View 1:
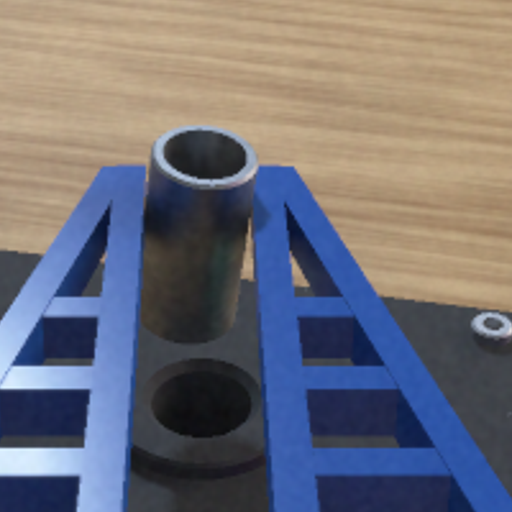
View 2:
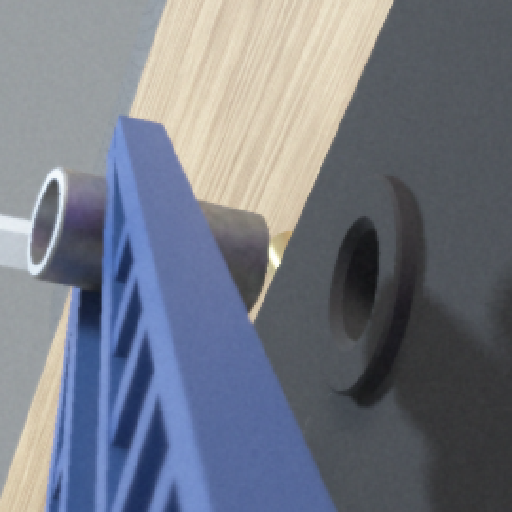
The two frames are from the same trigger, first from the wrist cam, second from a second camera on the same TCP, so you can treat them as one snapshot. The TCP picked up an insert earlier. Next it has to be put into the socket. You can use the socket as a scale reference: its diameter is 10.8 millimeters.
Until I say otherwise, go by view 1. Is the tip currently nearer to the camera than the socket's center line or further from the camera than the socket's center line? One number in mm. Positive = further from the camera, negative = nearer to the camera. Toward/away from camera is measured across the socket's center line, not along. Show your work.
View 1: tip at (185, 309), socket at (201, 396)
View 2: tip at (245, 267), socket at (353, 283)
Let g be the gap along the axis, d the offset away from view 1's camera, and s the offset to the right in view 1
s ≈ -1.6 mm
In view 1 it looks 9.0 mm out along the axis: 0.76 g + 0.65 d = 9.0
In view 2 it looks 10.1 mm out along the axis: 0.94 g + 0.29 d - 0.16 s = 10.1
Solving: g = 9.7 mm, d = 2.5 mm
Answer: 2.5
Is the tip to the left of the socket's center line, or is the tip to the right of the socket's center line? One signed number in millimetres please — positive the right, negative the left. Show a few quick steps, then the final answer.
Tip at (185, 309), socket at (201, 396)
Gap along the axis ≈ 9.7 mm
Pushed straight in, it lands at (186, 381)
Its miss has a component of 15.3 px to the left
Scale that way ≈ 9.32 px/mm
Offset = 15.3 / 9.32 = 1.6 mm
Answer: -1.6
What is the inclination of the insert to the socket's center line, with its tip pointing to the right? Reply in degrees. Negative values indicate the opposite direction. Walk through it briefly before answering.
Tip at (185, 309)
20 mm back along its center line: (205, 154)
If it were straight, that would be at (184, 145)
The difference has a component of 20.1 px to the right
At about 10.35 px/mm, that's 20.1 / 10.35 = 1.9 mm
Its back end leans asin(1.9 / 20) = 5° that way, so its tip points to the left
Answer: -5
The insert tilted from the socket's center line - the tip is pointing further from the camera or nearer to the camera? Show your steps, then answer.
Tip at (185, 309)
20 mm back along its center line: (205, 154)
If it were straight, that would be at (184, 145)
The difference has a component of 8.2 px nearer to the camera
At about 5.34 px/mm, that's 8.2 / 5.34 = 1.5 mm
Its back end leans asin(1.5 / 20) = 4° that way, so its tip points further from the camera
Answer: Further
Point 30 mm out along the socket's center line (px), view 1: (201, 155)
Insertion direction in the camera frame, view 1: [0.00, 0.85, 0.53]
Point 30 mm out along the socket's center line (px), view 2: (40, 229)
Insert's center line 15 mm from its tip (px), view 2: (97, 233)
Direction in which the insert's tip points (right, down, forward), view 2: [0.93, 0.22, 0.29]
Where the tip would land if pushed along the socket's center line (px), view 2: (342, 284)
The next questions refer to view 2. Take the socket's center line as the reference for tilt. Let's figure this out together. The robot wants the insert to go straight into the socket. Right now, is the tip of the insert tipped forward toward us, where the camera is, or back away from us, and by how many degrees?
Back away from us, 7 degrees.
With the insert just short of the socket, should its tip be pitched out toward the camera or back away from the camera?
Out toward the camera
